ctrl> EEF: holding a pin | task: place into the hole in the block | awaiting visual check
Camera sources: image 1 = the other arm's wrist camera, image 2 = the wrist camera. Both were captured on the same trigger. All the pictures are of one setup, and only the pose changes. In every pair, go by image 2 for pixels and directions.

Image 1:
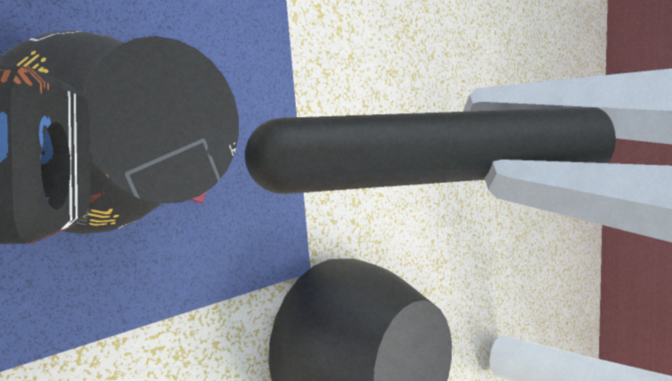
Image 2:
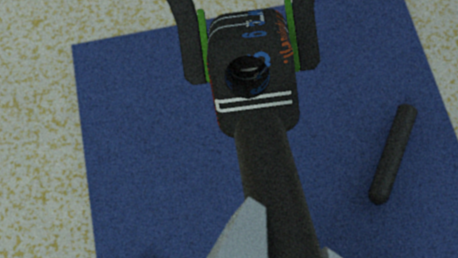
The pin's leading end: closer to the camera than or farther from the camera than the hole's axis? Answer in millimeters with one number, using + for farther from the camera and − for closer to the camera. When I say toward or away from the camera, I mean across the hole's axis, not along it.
1
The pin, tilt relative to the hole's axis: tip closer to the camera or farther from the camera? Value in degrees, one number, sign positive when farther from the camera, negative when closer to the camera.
-4
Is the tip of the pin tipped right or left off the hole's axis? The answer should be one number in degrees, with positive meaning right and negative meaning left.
-4
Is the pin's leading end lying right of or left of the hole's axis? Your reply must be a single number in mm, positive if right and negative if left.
2
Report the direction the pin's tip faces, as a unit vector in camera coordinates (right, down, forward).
[-0.17, -0.59, 0.79]
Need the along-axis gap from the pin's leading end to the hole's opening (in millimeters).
28 mm

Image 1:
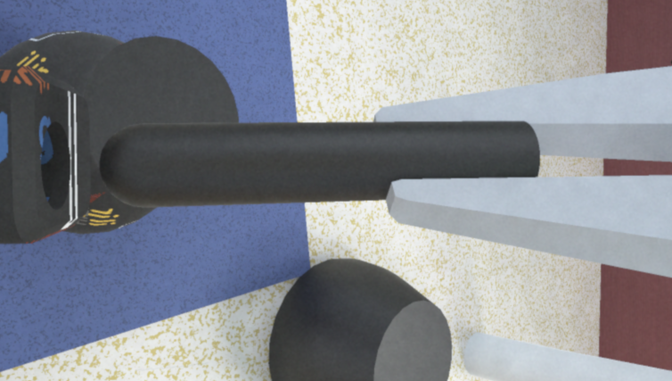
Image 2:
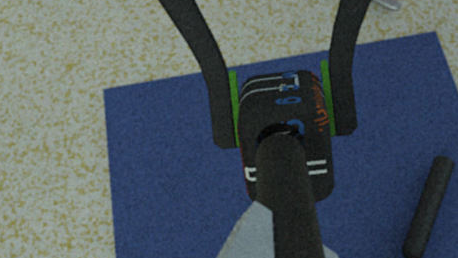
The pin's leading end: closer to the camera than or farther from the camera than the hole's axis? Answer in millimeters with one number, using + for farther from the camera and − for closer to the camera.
-2
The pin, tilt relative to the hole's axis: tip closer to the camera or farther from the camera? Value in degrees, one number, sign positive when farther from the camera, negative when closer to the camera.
2
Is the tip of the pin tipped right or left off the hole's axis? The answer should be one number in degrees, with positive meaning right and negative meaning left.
-2
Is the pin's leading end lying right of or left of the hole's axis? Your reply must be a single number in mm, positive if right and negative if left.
0
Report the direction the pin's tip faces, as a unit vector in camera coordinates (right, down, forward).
[-0.07, -0.47, 0.88]
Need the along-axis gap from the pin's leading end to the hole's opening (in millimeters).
7 mm

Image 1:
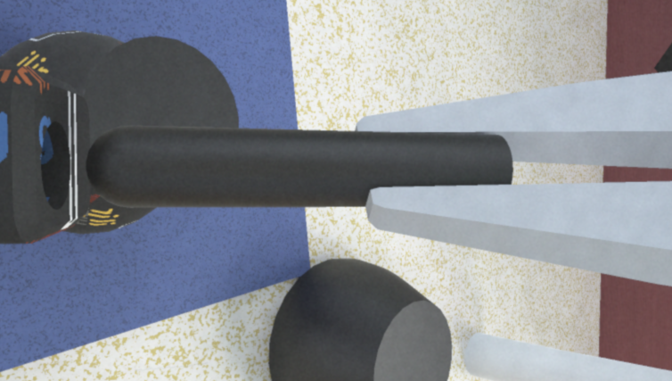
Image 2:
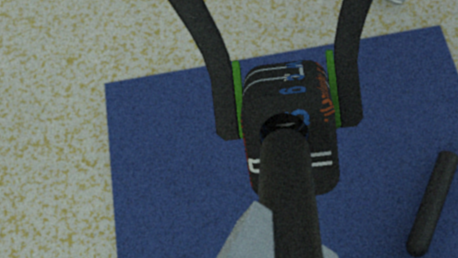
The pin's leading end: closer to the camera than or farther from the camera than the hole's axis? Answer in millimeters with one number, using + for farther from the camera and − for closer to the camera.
0
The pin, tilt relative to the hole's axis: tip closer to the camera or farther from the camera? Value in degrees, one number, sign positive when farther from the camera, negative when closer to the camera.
0
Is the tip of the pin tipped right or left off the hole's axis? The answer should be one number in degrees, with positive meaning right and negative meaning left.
0
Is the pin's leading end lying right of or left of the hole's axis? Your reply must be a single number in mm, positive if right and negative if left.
0
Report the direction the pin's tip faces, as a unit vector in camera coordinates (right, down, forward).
[-0.04, -0.50, 0.87]
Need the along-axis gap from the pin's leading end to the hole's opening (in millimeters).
4 mm

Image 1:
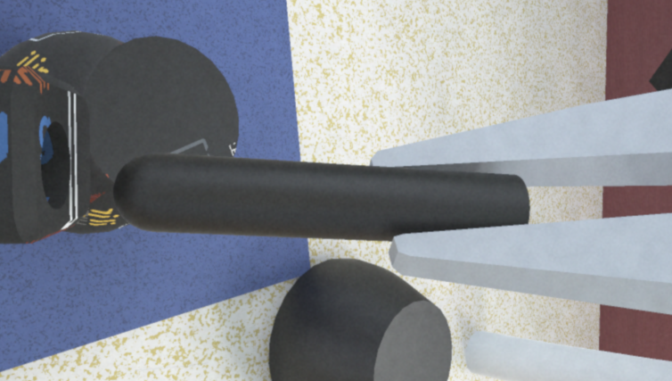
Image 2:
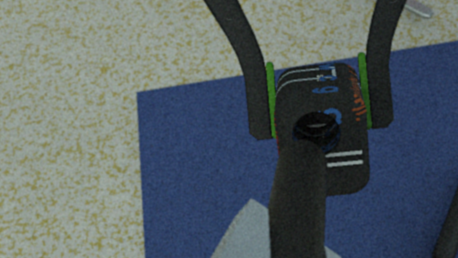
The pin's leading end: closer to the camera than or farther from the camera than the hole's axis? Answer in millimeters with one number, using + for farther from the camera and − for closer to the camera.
2
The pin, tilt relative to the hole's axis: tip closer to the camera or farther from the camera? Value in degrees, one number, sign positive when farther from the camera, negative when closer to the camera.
2
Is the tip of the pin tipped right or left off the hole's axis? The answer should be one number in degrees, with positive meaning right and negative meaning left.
3
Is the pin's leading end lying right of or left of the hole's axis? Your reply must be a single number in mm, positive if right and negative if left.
-4
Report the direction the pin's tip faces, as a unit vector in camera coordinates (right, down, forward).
[0.05, -0.44, 0.90]
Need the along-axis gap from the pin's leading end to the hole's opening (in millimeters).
8 mm

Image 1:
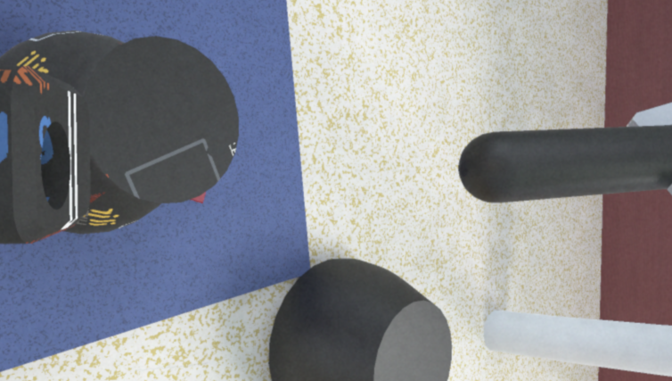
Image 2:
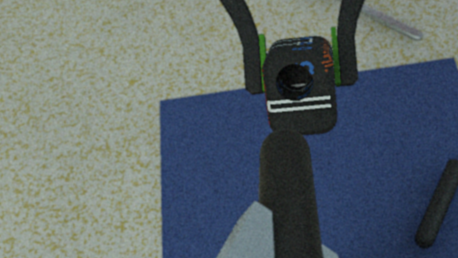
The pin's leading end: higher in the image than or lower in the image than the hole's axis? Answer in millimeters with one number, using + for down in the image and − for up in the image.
0
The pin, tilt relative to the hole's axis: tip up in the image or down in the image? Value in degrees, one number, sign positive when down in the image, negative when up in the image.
-6
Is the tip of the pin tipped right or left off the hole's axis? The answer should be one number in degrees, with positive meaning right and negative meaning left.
-4
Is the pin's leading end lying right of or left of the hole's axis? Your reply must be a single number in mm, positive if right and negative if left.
0
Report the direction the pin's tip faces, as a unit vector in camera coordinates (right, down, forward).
[-0.04, -0.50, 0.87]
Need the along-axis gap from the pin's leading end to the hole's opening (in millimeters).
65 mm

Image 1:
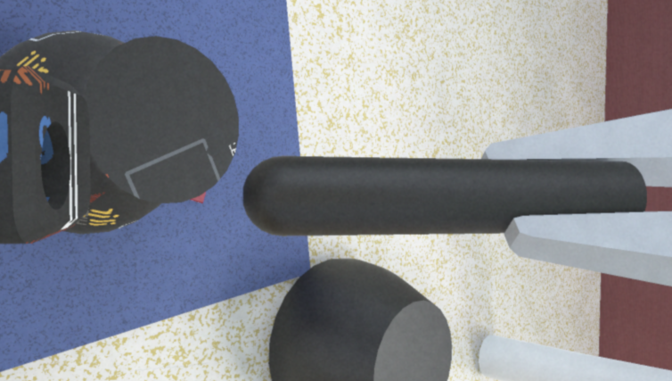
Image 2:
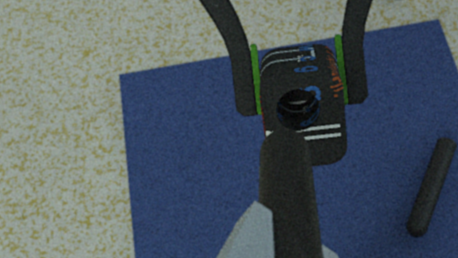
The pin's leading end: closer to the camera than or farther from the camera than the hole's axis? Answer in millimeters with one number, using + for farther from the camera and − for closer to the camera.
-2
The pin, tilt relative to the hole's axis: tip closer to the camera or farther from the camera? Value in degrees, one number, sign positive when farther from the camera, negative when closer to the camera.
0
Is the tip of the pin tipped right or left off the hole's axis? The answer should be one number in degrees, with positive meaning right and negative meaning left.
0
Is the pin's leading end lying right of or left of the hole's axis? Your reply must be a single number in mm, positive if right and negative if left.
-4
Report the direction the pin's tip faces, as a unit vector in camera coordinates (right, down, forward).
[-0.04, -0.50, 0.87]
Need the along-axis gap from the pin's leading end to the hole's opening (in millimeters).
27 mm
